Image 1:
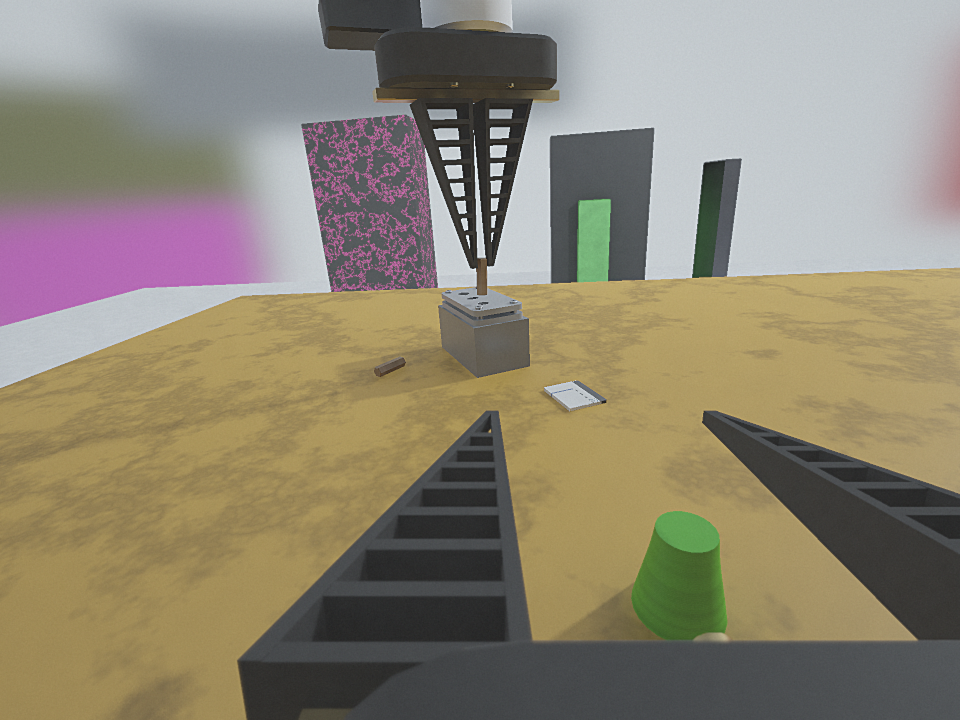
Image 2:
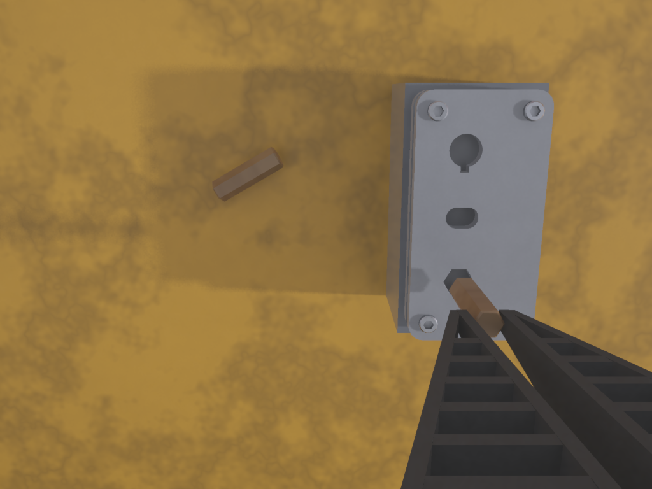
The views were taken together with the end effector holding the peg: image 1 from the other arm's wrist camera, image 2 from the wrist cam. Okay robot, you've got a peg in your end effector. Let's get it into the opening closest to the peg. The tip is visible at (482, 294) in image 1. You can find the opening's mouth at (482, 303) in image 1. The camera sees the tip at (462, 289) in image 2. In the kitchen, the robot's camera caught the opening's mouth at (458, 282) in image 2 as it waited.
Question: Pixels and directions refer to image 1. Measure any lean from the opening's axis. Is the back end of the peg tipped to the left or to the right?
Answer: right

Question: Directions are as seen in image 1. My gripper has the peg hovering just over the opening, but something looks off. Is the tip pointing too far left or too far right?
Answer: Too far left.

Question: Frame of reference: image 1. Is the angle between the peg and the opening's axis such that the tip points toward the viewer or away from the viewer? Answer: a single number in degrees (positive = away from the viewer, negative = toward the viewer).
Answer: 0.7

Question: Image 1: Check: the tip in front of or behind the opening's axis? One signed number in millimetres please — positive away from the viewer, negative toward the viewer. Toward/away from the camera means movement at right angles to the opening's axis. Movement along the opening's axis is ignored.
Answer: -0.1
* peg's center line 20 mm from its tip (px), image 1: (481, 265)
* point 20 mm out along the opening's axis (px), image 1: (481, 274)
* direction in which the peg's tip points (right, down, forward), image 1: [0.03, 0.93, 0.36]
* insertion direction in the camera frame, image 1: [0.06, 0.93, 0.35]
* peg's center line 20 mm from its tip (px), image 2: (483, 317)
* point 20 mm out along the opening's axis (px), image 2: (475, 306)
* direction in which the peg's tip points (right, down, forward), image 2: [-0.03, -0.27, 0.96]
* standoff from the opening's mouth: 6.2 mm
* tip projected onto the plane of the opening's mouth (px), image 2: (458, 282)
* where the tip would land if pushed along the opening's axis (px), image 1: (482, 303)

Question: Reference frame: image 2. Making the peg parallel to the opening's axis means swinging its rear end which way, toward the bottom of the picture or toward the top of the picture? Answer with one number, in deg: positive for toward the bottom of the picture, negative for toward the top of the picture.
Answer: -1.4
